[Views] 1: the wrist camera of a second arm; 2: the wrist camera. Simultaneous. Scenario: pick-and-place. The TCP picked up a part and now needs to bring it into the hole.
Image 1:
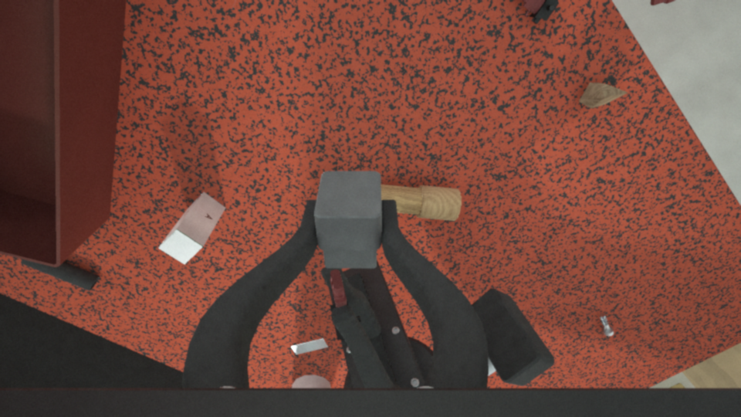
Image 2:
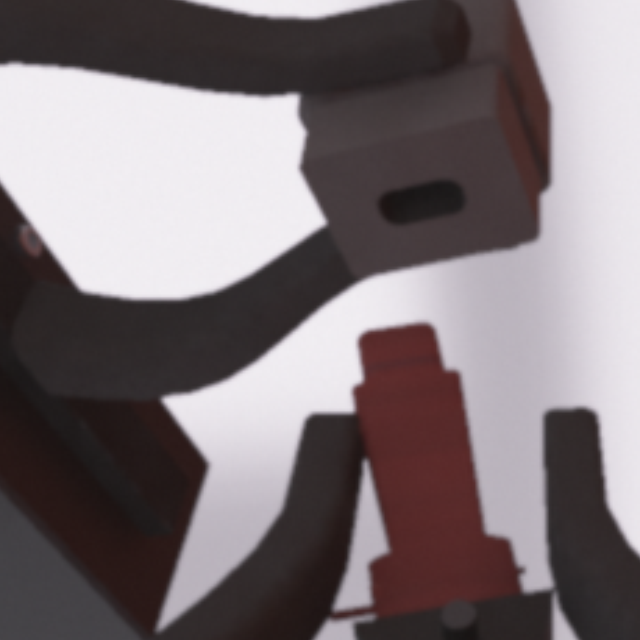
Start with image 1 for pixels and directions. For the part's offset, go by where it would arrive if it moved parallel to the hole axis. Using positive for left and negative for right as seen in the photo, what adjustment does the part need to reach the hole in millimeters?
-7.0 mm
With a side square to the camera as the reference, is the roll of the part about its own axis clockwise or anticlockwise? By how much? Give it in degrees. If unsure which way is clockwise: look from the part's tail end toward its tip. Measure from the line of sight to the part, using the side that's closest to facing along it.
5° clockwise
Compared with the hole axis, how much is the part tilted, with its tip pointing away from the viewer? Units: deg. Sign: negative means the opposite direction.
-12
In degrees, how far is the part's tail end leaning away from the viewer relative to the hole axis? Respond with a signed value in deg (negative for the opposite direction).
12
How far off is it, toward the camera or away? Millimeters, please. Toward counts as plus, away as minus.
+3.8 mm
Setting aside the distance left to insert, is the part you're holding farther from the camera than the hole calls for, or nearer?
Nearer
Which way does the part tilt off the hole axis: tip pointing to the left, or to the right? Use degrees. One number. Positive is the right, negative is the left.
-1
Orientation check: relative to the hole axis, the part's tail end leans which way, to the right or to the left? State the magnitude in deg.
1° right
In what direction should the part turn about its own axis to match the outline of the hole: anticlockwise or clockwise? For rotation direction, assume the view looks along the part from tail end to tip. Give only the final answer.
anticlockwise
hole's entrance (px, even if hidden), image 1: [352, 244]
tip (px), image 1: [336, 279]
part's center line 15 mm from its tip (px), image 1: [339, 295]
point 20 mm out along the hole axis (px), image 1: [353, 278]
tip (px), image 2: [396, 337]
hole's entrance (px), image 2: [421, 202]
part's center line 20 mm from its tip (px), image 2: [421, 462]
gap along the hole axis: 14.8 mm
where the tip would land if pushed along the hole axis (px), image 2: [405, 251]
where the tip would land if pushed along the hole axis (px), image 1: [334, 253]
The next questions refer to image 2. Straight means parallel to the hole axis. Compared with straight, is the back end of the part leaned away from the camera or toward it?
Toward the camera
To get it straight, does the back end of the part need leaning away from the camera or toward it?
Away from the camera
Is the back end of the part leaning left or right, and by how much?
Right, 11°
